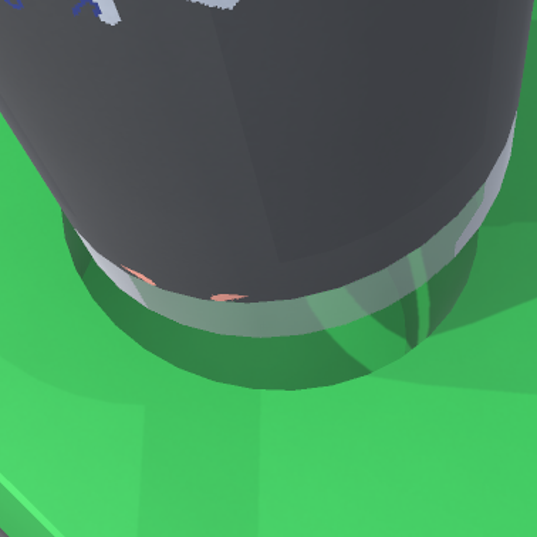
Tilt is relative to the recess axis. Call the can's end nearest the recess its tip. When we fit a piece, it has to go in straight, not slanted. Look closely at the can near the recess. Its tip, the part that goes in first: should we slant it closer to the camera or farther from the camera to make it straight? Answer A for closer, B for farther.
A

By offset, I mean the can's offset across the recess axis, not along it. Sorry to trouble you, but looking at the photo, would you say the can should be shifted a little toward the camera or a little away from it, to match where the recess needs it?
toward

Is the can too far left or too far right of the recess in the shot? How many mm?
Left, 0.7 mm

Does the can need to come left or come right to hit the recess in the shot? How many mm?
Right, 0.7 mm

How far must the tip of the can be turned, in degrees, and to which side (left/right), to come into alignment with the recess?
15 degrees, left
